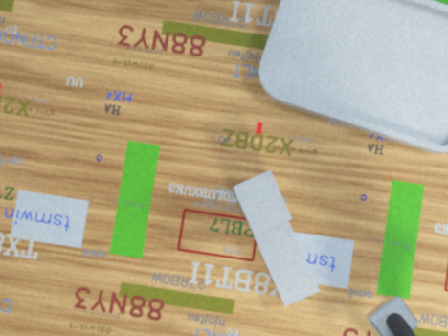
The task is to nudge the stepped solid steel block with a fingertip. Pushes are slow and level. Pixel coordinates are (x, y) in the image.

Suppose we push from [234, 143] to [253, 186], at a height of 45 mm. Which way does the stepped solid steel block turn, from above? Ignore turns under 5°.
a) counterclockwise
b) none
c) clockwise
b
